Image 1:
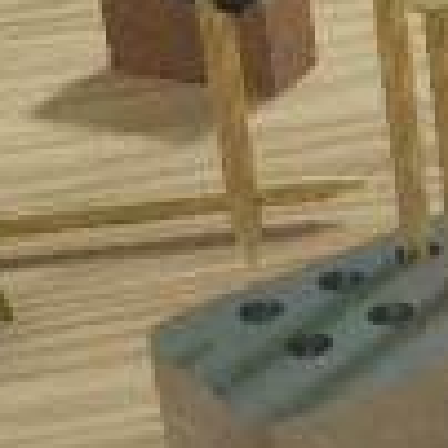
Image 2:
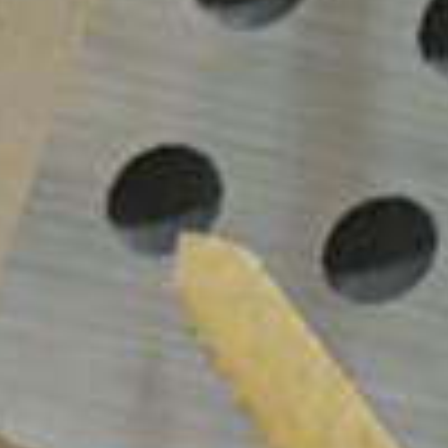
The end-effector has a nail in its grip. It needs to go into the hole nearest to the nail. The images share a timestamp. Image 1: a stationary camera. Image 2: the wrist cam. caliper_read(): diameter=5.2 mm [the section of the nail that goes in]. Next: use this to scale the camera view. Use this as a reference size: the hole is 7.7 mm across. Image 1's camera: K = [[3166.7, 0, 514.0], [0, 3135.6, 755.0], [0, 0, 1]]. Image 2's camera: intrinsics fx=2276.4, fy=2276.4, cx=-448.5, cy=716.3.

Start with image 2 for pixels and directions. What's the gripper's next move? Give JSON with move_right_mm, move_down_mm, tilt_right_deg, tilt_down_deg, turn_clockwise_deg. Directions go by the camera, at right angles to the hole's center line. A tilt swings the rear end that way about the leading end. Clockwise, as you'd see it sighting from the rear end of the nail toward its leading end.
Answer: {"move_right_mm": 0.6, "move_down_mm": 0.3, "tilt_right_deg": 0, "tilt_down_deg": 0, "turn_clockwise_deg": 0}
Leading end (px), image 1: [253, 267]
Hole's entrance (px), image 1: [261, 311]
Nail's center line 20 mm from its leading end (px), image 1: [236, 154]
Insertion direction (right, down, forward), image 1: [0.09, 0.80, 0.60]
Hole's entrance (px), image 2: [164, 200]
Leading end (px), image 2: [184, 238]
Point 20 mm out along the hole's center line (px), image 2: [242, 314]
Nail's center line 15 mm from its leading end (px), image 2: [246, 328]
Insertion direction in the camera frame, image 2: [0.00, -0.53, 0.85]
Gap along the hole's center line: 7.9 mm
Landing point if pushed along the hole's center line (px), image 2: [156, 196]
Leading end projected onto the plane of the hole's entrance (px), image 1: [259, 309]
